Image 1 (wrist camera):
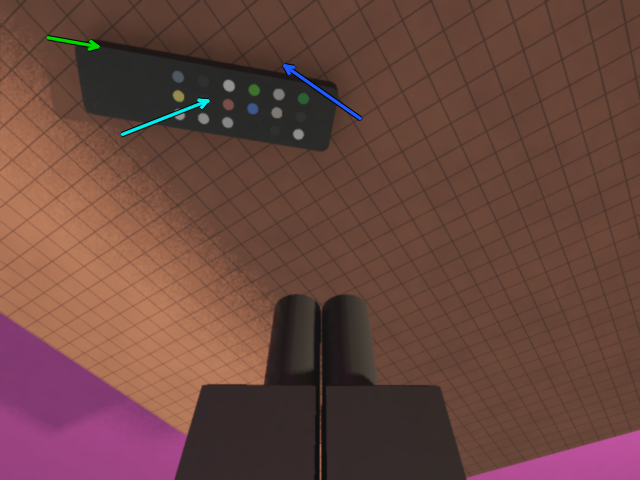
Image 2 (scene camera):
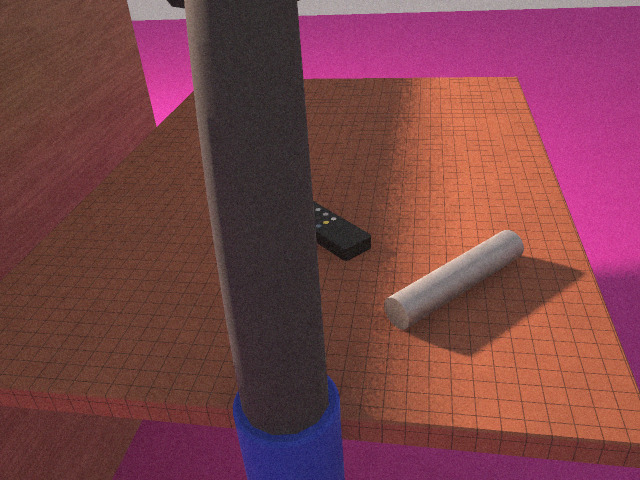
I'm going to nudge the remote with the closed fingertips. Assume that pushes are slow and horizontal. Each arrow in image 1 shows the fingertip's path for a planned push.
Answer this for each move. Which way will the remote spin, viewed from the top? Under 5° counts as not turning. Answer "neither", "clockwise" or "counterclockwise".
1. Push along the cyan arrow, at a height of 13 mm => clockwise
